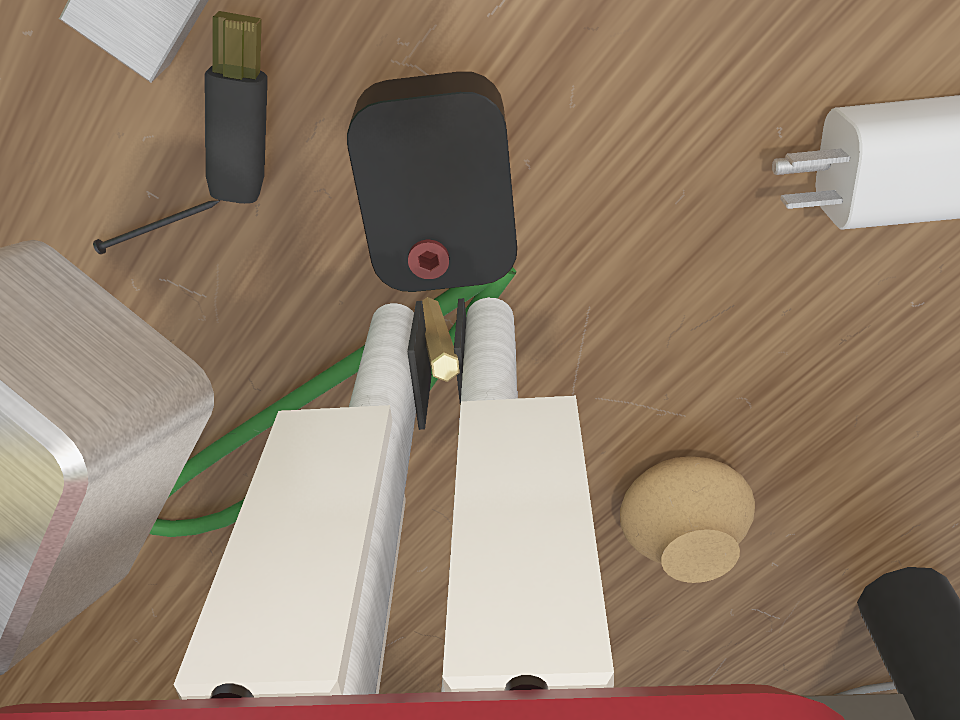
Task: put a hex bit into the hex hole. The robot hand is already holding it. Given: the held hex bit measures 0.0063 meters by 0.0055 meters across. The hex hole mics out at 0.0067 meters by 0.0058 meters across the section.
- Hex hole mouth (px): (428, 261)
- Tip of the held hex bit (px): (428, 307)
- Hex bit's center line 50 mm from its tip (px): (442, 355)
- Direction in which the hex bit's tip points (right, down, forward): [-0.11, -0.26, 0.96]
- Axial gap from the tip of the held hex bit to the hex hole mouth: 28 mm
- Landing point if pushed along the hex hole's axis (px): (431, 259)
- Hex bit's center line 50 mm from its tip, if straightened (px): (421, 424)
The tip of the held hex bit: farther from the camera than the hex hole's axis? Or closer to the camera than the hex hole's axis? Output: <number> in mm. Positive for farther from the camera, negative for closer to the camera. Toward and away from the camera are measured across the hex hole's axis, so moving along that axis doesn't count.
-1
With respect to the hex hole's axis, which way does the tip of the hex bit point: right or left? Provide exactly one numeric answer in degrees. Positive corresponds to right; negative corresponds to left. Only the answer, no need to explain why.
-3.9
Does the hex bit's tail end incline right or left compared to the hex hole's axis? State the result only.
Right
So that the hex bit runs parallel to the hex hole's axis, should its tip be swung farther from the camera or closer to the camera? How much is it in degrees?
Closer, 19.8°
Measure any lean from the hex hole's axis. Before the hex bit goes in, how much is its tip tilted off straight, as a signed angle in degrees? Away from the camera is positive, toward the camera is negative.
+19.8°
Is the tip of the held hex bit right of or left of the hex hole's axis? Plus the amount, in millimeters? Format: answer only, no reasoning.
Right, 1 mm
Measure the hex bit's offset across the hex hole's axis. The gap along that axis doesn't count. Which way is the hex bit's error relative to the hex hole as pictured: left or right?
Right
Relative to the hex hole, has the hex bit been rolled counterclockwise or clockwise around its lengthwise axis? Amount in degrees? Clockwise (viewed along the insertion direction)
Clockwise, 1.7°
